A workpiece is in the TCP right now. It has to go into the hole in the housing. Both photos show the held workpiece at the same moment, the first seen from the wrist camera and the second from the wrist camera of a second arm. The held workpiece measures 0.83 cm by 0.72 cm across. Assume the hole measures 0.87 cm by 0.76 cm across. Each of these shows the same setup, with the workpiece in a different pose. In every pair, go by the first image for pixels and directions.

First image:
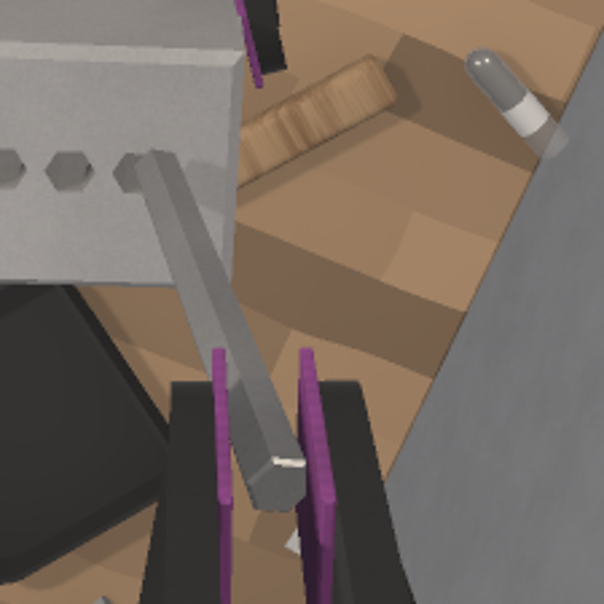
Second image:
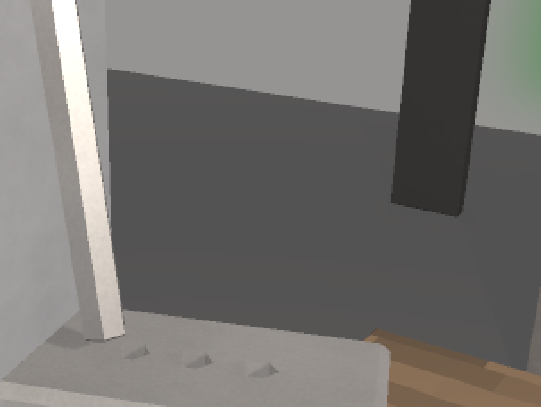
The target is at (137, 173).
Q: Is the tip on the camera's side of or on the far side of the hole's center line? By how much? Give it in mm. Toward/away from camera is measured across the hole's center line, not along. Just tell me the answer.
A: camera's side, 3 mm
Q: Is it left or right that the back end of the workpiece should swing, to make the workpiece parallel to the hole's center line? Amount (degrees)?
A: left, 10.9 degrees
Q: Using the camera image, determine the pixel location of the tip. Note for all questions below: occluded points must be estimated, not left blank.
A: (156, 168)

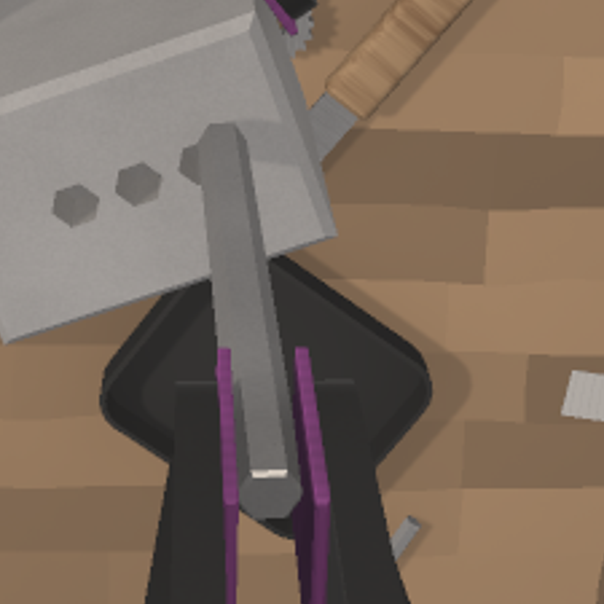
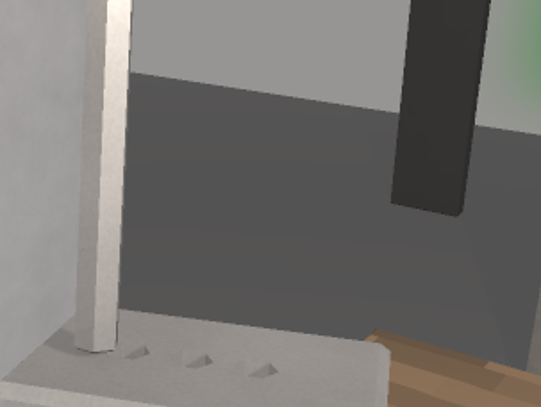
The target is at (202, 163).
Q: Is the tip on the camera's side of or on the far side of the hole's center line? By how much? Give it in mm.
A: camera's side, 5 mm
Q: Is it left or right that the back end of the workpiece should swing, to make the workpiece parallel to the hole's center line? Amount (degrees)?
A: left, 1.0 degrees
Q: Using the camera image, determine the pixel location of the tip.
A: (221, 140)

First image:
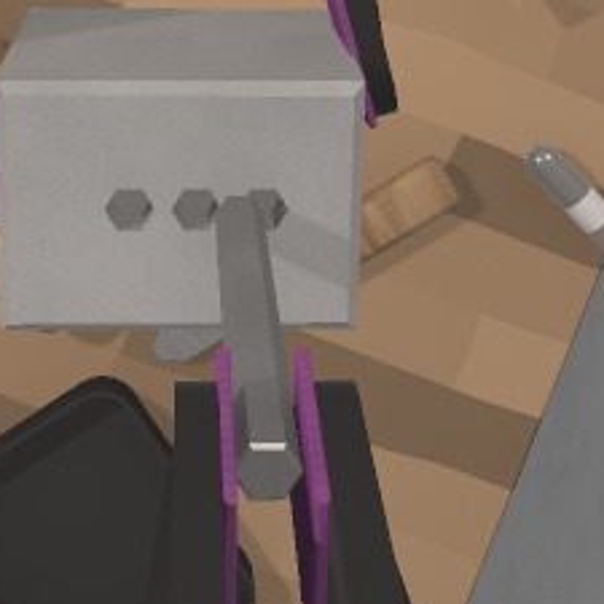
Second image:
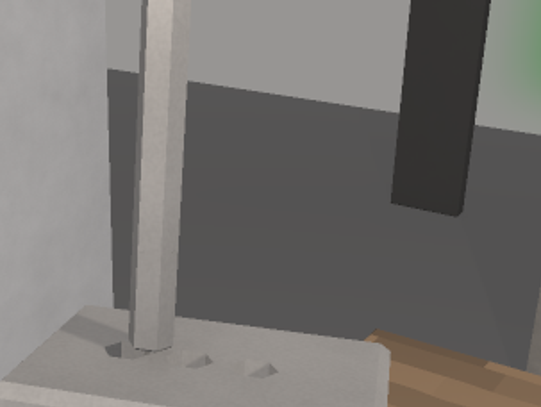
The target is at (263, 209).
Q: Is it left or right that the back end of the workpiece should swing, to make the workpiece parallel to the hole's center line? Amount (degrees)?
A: 0.0 degrees
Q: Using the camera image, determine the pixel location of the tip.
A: (239, 214)

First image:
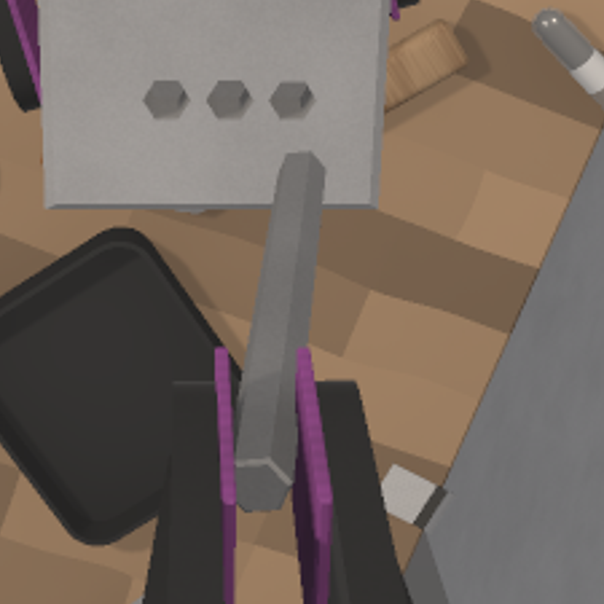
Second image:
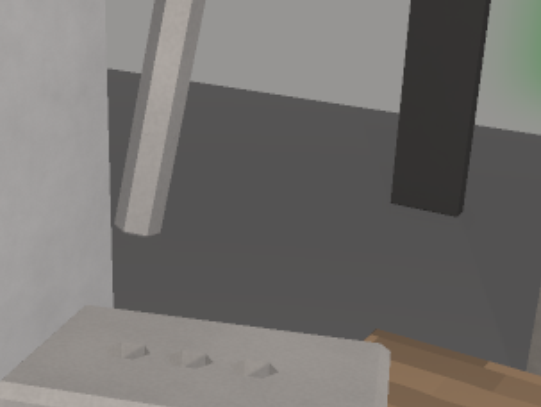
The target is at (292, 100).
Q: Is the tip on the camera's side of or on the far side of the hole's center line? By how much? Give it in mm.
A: far side, 4 mm
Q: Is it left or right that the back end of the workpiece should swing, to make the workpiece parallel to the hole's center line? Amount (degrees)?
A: right, 8.1 degrees
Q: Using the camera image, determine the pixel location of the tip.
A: (302, 170)
